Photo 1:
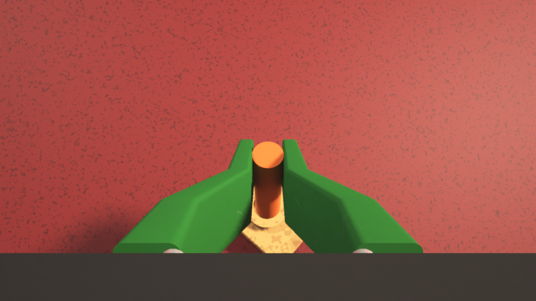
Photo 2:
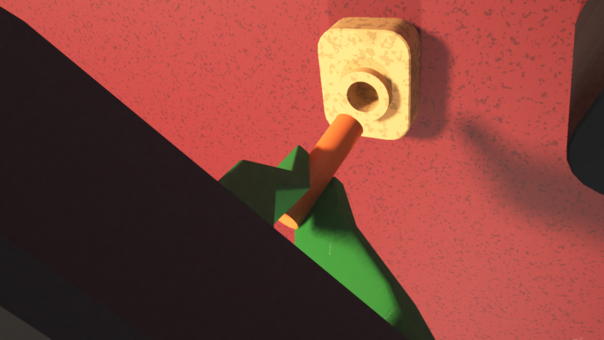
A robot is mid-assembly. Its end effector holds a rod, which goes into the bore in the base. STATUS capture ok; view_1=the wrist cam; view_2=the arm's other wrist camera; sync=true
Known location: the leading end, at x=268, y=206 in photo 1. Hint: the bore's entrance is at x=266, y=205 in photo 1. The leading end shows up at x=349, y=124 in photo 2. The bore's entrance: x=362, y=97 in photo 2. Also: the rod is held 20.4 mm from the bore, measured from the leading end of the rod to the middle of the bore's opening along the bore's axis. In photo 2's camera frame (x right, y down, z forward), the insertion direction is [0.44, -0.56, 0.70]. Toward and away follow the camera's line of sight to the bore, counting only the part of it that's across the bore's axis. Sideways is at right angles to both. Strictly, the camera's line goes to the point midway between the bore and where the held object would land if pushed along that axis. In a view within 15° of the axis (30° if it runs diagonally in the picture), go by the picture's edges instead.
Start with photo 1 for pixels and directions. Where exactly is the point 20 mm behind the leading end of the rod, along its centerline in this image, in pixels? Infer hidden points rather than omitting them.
x=268, y=184
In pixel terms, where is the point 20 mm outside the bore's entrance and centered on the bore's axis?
x=272, y=201
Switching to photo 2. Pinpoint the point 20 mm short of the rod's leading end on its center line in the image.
x=319, y=167
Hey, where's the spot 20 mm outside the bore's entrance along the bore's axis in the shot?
x=342, y=123
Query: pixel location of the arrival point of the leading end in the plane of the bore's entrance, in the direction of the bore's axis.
x=369, y=97
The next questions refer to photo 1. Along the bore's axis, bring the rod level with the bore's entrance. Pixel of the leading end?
x=262, y=209
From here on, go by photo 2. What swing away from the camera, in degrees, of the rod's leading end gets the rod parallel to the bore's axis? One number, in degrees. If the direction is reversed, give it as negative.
+22
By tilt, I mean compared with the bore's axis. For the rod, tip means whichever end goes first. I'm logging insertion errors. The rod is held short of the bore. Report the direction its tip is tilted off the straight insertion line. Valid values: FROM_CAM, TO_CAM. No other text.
TO_CAM
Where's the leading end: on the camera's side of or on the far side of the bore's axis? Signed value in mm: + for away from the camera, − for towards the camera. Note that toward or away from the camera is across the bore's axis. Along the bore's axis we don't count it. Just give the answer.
-1.7
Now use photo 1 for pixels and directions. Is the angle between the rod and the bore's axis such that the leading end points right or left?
right
